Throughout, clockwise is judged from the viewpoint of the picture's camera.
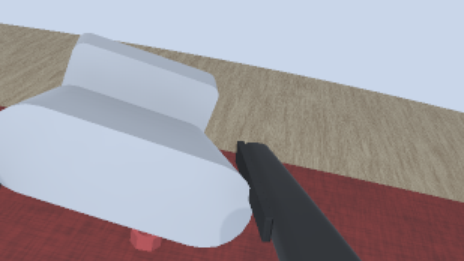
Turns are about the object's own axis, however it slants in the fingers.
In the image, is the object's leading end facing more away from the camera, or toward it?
Away

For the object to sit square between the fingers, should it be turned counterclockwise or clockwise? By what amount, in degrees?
Counterclockwise, 18 deg

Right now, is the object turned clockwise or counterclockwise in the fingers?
Clockwise
